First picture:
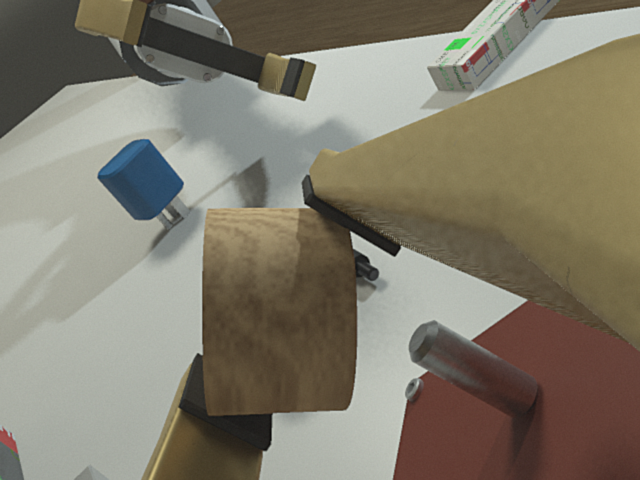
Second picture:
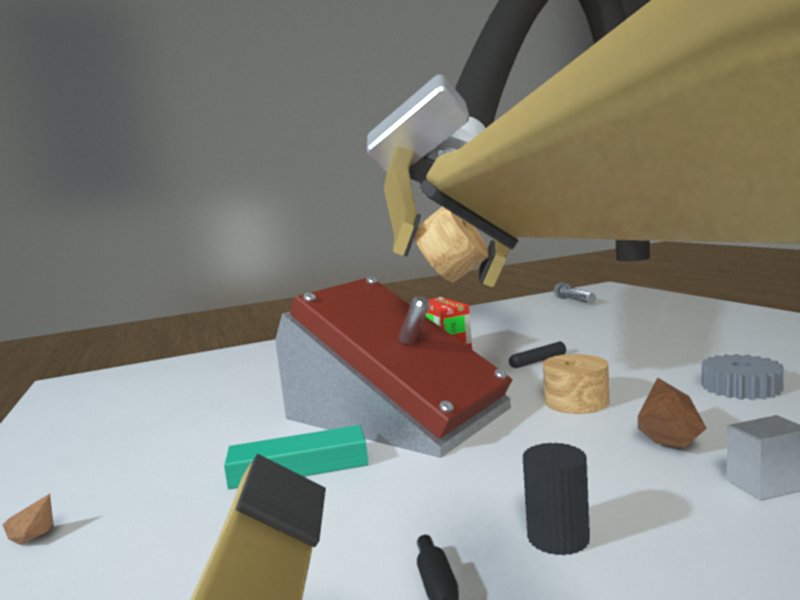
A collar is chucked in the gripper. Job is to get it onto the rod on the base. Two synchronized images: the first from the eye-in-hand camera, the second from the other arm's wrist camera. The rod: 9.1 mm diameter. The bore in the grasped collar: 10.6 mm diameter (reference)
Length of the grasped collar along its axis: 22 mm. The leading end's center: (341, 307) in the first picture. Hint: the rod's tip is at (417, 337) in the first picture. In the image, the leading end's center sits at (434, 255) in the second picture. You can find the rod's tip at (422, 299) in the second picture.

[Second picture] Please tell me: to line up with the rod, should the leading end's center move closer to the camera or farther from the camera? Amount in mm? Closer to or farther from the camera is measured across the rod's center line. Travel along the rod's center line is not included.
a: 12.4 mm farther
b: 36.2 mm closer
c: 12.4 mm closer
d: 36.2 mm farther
c
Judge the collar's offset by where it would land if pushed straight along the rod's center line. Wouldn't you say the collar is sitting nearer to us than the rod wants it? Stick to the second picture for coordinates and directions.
No
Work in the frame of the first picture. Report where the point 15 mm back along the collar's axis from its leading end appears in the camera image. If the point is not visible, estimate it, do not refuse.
(251, 309)
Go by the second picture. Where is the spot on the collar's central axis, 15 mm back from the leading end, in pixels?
(458, 237)
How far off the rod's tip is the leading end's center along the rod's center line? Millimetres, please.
19.2 mm
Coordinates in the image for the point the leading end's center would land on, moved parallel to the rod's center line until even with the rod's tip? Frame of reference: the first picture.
(436, 360)
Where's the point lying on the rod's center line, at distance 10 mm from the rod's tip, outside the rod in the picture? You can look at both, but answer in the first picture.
(373, 312)
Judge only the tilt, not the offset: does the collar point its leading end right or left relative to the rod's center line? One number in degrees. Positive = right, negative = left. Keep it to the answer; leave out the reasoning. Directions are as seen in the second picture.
-30
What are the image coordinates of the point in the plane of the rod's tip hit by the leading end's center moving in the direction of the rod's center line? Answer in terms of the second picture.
(421, 287)
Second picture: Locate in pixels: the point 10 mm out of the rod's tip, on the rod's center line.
(429, 282)
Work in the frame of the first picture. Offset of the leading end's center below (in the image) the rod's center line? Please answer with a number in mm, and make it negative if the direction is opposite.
2.0
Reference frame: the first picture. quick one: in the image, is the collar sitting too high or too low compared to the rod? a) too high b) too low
b
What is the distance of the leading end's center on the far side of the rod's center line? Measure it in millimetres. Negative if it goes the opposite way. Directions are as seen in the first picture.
-12.4
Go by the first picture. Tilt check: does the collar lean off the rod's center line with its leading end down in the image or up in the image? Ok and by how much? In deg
30° up
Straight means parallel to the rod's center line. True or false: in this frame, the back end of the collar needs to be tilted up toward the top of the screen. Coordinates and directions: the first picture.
True
